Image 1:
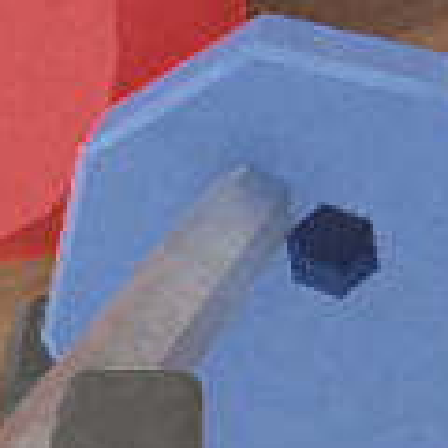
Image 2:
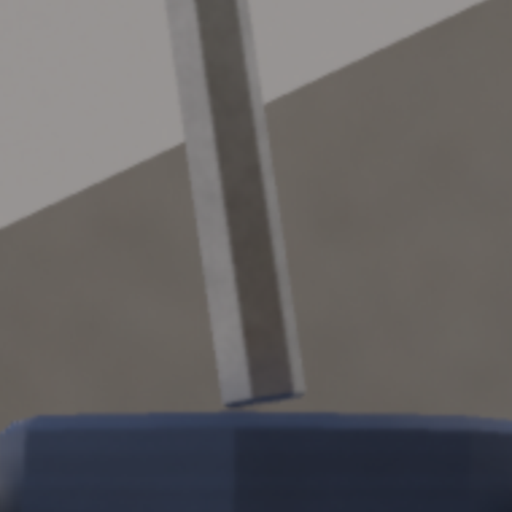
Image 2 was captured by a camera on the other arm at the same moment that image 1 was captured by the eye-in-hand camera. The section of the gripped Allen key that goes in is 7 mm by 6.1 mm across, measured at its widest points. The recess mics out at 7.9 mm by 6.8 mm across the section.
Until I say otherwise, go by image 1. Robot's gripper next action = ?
Tilt the gripped Allen key's tail end 9° right and 3° up in the image, pivoting on its tip. Twist it 10° counterclockwise, as seen from its tail end. Move the gripped Allen key 6.1 mm right and 4.1 mm down in the image. Then guide it straight in.
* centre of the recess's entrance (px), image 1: (332, 251)
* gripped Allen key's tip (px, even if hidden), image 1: (253, 204)
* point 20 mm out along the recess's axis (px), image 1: (321, 326)
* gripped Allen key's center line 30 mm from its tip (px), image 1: (149, 336)
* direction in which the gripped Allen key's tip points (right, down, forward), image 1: [0.23, -0.24, 0.94]
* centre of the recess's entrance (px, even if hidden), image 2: (324, 424)
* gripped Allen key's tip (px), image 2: (265, 403)
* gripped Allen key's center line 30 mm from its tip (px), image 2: (213, 46)
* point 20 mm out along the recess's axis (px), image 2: (327, 172)
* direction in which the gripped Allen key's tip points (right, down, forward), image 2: [0.16, 0.98, -0.10]
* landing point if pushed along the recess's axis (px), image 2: (265, 426)
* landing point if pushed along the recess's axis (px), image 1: (255, 198)
